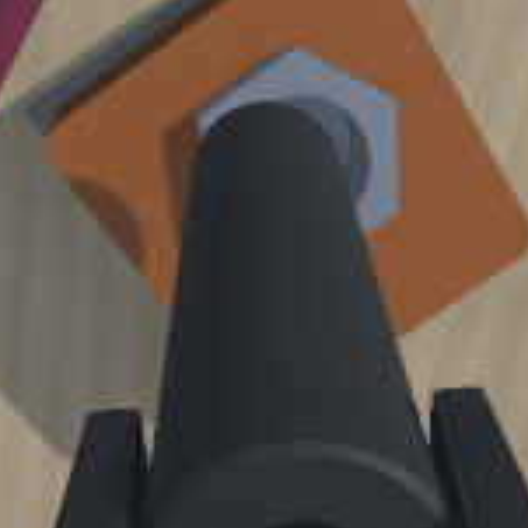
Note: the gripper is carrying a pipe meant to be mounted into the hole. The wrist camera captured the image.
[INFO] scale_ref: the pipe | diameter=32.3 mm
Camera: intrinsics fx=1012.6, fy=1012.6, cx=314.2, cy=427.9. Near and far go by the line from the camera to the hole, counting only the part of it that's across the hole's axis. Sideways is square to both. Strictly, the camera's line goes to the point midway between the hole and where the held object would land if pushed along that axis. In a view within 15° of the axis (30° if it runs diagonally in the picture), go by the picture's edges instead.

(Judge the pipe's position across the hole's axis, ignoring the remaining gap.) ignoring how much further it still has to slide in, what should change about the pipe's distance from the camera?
make it farther
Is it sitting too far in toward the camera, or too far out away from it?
Too far in toward the camera
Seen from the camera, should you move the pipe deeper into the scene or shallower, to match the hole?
Deeper
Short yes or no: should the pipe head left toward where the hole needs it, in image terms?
No
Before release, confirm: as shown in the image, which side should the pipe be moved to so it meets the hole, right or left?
Right
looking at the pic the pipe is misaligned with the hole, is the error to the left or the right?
to the left
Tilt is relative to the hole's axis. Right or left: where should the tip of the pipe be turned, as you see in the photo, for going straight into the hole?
left
